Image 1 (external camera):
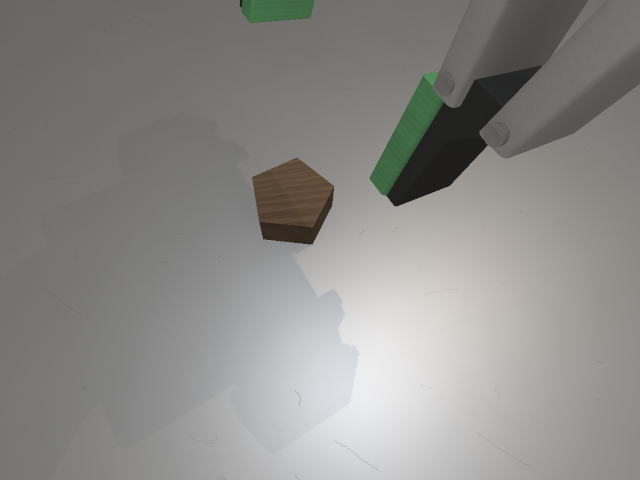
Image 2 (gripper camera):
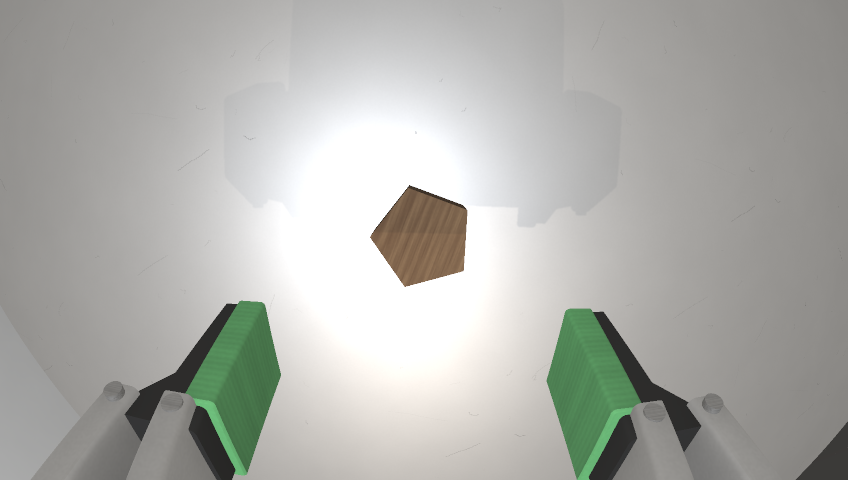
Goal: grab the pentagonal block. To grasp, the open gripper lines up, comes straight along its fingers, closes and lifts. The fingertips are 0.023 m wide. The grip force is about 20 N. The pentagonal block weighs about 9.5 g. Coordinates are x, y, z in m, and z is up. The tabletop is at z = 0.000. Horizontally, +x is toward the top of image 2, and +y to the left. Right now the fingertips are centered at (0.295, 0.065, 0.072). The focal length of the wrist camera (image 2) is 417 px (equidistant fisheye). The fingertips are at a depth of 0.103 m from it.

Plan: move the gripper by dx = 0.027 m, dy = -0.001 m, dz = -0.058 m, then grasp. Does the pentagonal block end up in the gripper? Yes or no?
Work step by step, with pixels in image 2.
Open fingertips: (321, 209) and (517, 214)
Their height above the table: 0.014 m
Way in: clear.
The fingers overlap it by 0.007 m from their tips.
Width at the pads: 0.035 m
Once gripped, the pads press on it head-on.
Weight: about 9.5 g
Center of mass: (422, 235)
The pads can hold that.
Answer: Yes

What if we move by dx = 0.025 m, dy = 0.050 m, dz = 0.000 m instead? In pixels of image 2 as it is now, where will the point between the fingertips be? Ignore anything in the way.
(217, 253)

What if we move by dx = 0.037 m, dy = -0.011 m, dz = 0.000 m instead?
(460, 203)

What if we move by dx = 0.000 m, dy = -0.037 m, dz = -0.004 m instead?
(551, 337)

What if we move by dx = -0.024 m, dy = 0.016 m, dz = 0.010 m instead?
(351, 443)

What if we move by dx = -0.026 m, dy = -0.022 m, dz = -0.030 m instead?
(480, 376)

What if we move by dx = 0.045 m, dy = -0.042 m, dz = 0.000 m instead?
(585, 169)

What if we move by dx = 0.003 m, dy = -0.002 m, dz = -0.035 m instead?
(420, 295)
